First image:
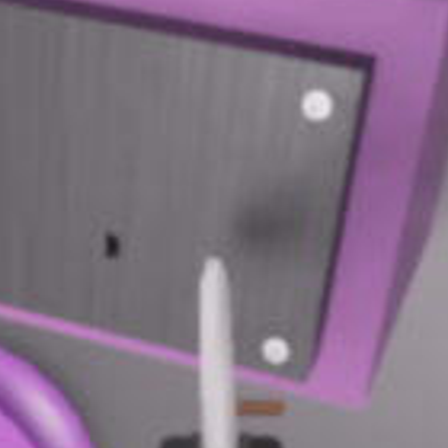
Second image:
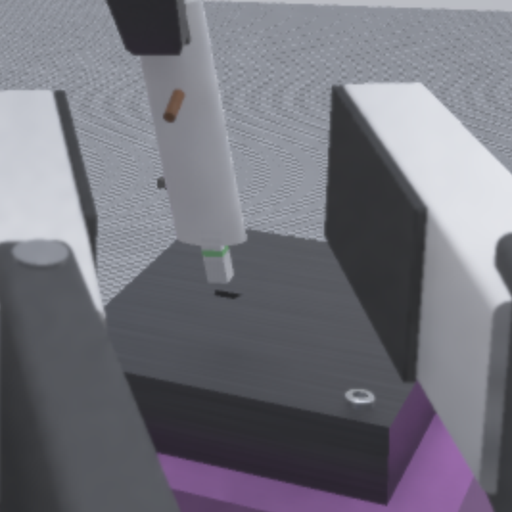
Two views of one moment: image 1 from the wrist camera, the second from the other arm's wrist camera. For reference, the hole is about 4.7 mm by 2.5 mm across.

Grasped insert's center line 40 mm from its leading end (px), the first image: (219, 433)
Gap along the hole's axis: 11 mm
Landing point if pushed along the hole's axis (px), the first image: (234, 243)
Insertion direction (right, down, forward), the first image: [0.32, -0.46, 0.83]
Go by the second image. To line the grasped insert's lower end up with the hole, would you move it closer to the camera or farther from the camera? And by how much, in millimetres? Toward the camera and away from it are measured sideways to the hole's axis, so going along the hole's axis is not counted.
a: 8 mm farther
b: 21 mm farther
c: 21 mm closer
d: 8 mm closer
b
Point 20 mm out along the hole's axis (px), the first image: (61, 293)
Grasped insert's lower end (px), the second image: (219, 279)
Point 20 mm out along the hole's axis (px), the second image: (228, 178)
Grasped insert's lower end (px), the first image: (213, 269)
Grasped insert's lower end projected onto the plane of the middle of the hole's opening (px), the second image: (218, 346)
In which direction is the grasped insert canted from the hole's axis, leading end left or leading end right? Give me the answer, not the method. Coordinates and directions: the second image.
Right
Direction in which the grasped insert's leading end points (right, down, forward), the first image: [0.00, -0.57, 0.82]
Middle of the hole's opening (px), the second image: (226, 294)
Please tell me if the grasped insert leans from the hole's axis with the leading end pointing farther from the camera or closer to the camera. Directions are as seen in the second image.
Farther
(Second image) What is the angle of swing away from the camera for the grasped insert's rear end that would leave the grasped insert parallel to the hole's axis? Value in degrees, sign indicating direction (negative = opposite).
17.0
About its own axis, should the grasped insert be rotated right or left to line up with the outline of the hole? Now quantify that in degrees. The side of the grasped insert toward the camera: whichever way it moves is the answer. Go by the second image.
Can't tell exactly from this view: somewhere between 17.0° left and 16.0° right. I'd look again from closer, or from another side.
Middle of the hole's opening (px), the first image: (112, 246)
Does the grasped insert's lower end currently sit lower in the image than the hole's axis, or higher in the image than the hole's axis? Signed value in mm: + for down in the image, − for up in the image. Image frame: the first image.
-3
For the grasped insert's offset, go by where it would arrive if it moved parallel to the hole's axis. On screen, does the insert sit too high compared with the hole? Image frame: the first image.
Yes
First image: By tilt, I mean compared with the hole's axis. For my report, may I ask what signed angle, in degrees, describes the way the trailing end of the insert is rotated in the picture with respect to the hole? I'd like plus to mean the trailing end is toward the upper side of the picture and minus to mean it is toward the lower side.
-6.0°
